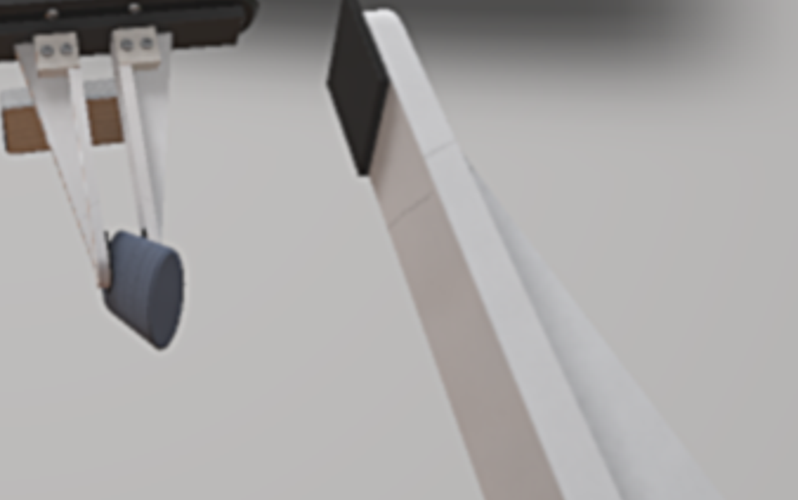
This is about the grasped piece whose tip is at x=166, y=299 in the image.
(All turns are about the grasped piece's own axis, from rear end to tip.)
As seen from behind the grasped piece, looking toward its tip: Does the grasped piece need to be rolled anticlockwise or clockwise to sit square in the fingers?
clockwise
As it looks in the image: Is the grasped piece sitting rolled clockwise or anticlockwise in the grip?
clockwise
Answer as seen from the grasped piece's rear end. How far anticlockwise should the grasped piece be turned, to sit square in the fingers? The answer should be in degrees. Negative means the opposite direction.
-12
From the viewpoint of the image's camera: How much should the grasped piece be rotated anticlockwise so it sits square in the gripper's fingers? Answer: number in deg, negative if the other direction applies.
12
